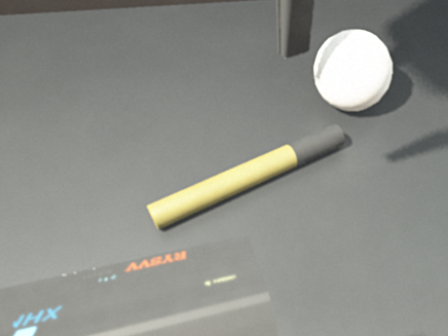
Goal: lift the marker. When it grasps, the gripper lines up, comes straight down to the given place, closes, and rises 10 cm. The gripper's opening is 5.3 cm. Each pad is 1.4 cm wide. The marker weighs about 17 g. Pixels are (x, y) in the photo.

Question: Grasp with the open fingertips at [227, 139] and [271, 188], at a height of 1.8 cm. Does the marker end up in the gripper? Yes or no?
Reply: No
